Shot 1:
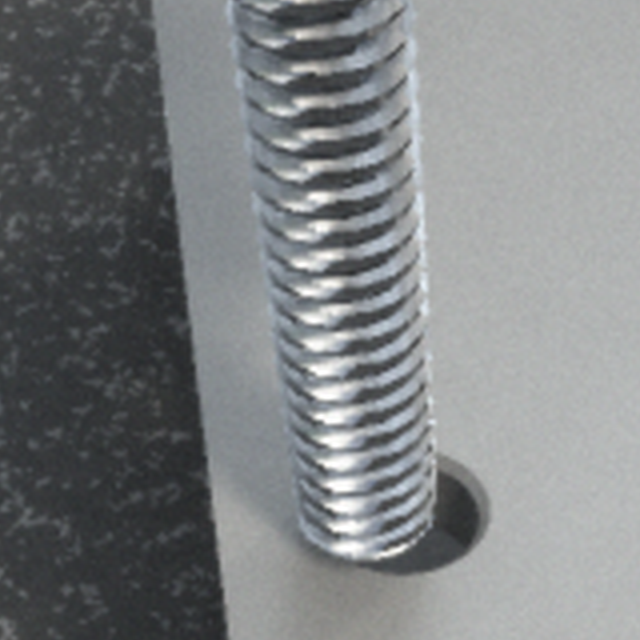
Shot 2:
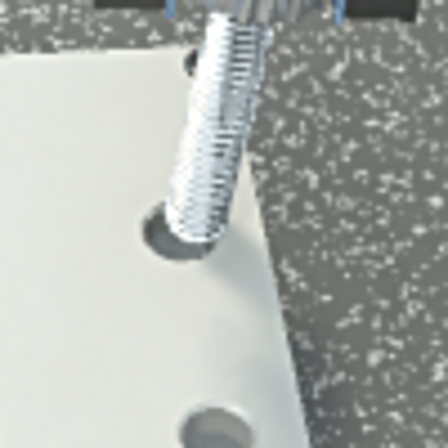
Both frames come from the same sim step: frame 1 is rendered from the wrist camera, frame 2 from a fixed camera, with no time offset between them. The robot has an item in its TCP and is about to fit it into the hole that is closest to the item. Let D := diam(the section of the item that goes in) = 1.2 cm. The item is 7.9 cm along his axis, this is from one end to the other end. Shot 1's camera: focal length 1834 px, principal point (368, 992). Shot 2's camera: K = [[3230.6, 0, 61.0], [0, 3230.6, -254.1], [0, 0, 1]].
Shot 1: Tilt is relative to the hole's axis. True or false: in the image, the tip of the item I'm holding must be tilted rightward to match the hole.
False
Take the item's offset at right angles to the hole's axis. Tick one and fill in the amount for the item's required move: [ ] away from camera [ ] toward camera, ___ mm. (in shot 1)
Away from camera, 1.8 mm
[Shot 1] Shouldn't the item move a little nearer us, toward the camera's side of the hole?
No
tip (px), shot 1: (367, 513)
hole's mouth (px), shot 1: (403, 510)
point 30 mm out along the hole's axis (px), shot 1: (404, 199)
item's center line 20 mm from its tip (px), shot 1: (349, 317)
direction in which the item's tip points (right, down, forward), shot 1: [0.07, 0.50, 0.86]
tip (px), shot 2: (195, 219)
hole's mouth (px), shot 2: (179, 231)
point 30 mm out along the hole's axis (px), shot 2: (194, 124)
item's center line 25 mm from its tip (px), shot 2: (216, 131)
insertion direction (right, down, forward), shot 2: [-0.07, 0.74, 0.67]
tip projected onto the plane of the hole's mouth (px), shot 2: (195, 224)
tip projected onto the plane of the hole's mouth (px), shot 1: (367, 526)
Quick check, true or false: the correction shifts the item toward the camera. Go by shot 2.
True
